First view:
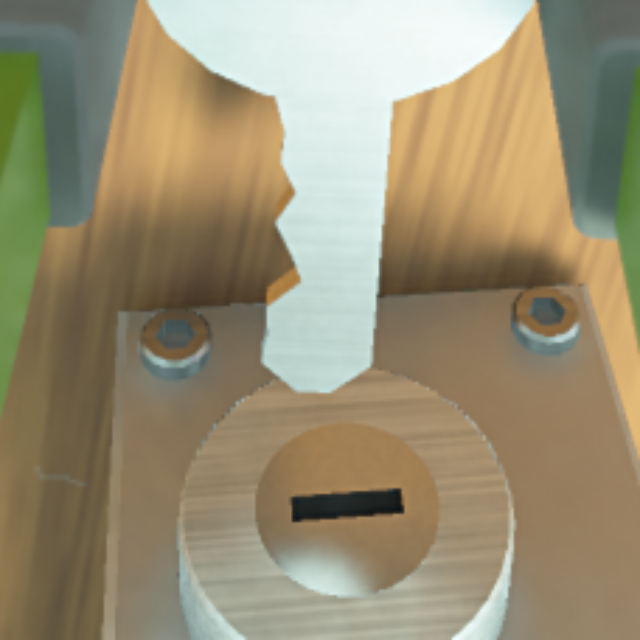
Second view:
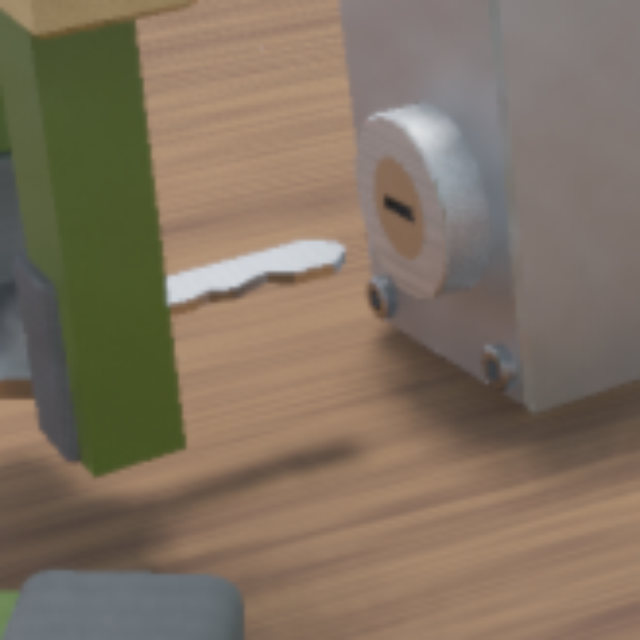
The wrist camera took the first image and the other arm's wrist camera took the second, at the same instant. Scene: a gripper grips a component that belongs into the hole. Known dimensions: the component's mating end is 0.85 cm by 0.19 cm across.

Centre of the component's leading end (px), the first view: (313, 381)
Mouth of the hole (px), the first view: (347, 505)
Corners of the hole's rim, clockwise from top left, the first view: (290, 496), (401, 488), (404, 513), (292, 522)
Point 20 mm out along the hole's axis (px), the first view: (356, 321)
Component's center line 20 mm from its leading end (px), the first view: (325, 184)
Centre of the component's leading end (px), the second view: (341, 252)
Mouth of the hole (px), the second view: (399, 208)
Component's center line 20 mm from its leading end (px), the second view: (203, 289)
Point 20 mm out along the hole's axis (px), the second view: (266, 244)
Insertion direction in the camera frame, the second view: [0.85, -0.27, 0.45]
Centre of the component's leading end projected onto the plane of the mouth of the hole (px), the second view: (410, 232)
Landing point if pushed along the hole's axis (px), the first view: (310, 474)
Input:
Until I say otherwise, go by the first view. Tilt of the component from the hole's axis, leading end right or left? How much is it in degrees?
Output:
Left, 1°
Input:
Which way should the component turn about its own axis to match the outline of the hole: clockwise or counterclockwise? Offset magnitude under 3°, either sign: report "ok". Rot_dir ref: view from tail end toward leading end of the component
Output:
Counterclockwise
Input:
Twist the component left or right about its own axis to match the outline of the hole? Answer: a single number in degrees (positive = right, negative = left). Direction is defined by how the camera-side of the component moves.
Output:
6
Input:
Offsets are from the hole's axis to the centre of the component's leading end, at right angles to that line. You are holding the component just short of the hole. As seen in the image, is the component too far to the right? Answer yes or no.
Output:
No
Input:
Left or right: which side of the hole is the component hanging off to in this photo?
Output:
left
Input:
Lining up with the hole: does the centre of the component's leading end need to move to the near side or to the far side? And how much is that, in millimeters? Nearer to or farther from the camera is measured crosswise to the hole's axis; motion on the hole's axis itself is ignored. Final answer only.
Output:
Near side, 2.5 mm
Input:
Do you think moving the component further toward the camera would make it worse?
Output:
No
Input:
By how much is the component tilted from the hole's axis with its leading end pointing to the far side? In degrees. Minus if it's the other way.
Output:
0
